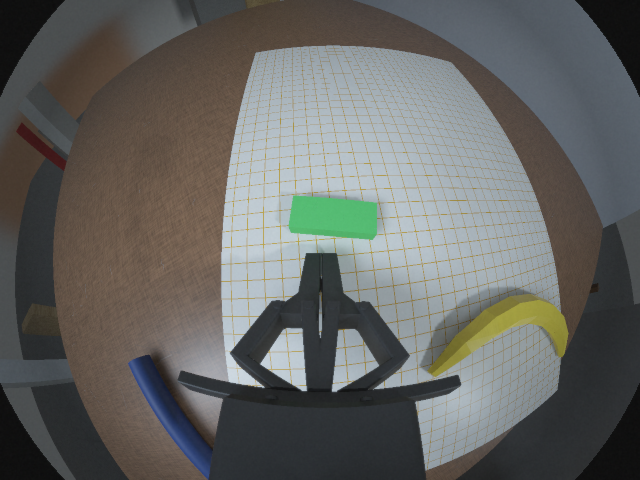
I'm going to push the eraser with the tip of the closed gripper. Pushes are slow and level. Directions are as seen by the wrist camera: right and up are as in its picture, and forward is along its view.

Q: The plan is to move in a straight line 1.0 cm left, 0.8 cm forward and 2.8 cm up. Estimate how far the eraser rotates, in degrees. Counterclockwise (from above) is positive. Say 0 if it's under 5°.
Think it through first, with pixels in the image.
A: The push goes from (321, 261) to (307, 220).
In the image, it goes mostly up.
The center of mass is at (333, 217).
The push's line passes left of the center of mass.
Pushing up, left of the center of mass, turns it clockwise.
Answer: -23
